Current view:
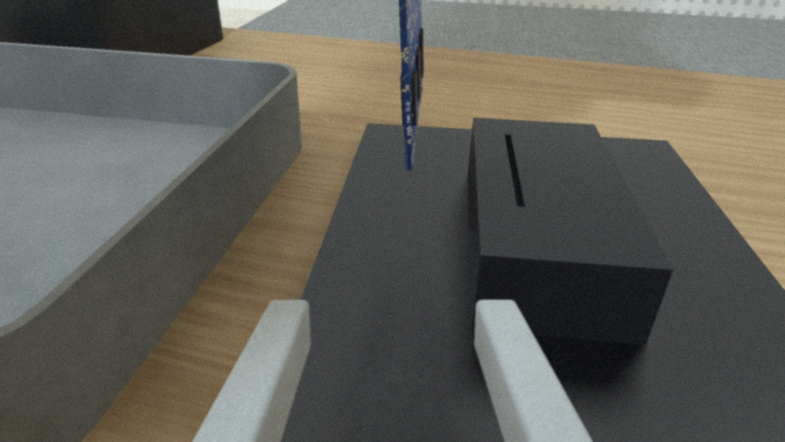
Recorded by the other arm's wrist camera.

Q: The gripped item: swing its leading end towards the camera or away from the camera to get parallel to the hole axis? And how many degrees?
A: towards, 7°
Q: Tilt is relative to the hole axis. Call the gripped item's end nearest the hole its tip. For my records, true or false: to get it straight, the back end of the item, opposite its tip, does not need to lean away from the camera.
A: False
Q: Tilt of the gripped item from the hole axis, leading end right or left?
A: right
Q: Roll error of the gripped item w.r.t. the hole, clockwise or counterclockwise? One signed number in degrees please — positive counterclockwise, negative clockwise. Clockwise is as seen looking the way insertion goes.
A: 0
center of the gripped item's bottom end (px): (415, 125)
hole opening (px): (513, 166)
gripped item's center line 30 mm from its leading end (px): (412, 21)
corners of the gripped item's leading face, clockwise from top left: (417, 90), (422, 90), (411, 170), (405, 170)
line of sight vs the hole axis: 64°
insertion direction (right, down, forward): [-0.02, 0.85, 0.53]
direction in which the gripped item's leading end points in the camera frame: [0.05, 0.78, 0.63]
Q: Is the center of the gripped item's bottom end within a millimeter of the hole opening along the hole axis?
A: no
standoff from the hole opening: 11 mm
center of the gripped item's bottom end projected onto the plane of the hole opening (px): (413, 161)
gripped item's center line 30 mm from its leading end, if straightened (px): (420, 17)
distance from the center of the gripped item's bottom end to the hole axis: 30 mm
